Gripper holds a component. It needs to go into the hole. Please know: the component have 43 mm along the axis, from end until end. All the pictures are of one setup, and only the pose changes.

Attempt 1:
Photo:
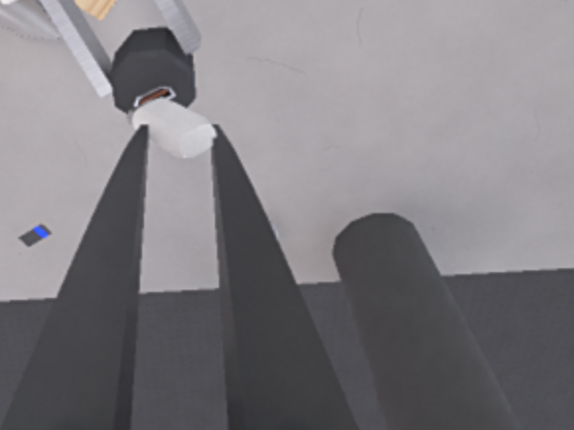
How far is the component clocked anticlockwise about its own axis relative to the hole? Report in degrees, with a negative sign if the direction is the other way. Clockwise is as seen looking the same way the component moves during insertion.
-14.0
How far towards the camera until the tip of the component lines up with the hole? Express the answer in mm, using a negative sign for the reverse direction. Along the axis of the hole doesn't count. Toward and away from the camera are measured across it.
2.4
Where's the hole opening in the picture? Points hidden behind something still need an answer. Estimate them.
(153, 98)

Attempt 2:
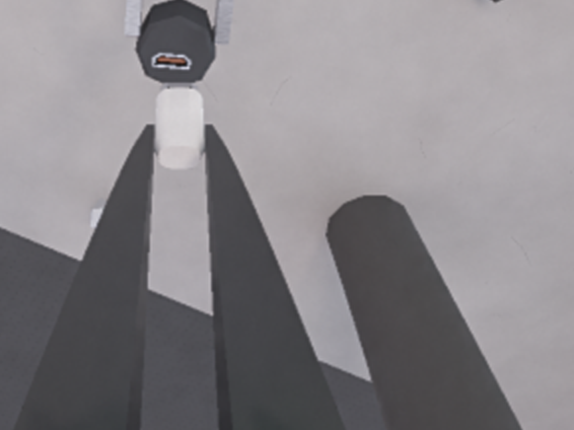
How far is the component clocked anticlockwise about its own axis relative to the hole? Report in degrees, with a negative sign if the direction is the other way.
5.1
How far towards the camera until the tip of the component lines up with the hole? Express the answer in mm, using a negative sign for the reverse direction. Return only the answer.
-3.2
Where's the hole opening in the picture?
(171, 61)
